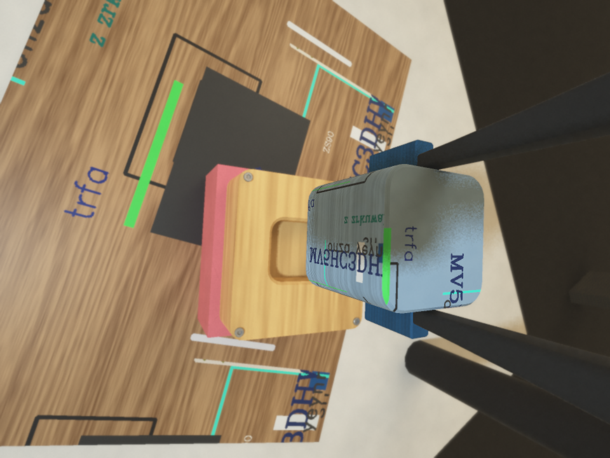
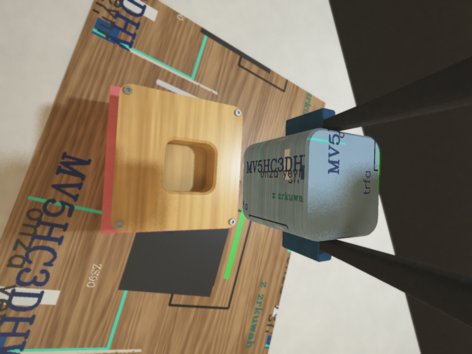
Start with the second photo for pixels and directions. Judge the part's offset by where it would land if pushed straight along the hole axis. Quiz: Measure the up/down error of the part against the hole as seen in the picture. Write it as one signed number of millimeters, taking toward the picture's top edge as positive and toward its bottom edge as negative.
-12.7 mm

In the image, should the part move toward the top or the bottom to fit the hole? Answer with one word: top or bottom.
top

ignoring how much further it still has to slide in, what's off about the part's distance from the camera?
it's too far
